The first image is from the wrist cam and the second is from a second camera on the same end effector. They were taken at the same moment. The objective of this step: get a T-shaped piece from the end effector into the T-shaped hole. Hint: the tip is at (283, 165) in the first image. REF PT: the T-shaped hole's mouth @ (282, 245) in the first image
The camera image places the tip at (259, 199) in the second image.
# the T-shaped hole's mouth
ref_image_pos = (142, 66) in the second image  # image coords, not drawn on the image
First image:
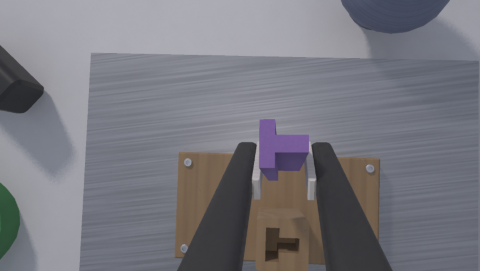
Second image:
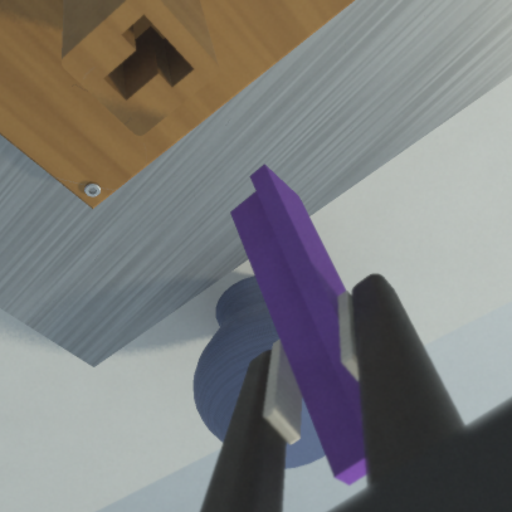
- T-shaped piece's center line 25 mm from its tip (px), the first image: (283, 159)
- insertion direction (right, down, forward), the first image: [0.05, 0.06, 1.00]
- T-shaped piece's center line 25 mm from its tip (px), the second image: (294, 279)
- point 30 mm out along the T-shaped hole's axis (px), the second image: (152, 150)
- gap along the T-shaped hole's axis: 9.8 mm
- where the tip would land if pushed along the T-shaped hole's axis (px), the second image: (251, 173)
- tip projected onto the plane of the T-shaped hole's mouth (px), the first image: (282, 164)

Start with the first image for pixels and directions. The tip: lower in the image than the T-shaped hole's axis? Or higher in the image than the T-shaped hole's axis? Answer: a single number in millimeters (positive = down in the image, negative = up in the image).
-34.1

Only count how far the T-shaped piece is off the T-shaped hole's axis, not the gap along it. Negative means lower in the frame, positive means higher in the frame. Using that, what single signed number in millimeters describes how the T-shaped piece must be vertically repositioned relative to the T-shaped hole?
-34.1 mm

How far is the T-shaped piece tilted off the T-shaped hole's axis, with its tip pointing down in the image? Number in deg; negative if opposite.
6

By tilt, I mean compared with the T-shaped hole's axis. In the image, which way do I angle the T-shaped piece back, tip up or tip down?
Tip up

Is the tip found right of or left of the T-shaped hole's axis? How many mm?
0.3 mm right

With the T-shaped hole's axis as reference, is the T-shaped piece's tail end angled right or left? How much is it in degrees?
3° left

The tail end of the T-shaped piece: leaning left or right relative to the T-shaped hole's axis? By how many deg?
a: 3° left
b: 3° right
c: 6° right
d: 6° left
a

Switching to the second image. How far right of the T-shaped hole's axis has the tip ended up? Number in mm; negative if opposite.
17.1

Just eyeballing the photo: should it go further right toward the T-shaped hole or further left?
It should go further left.
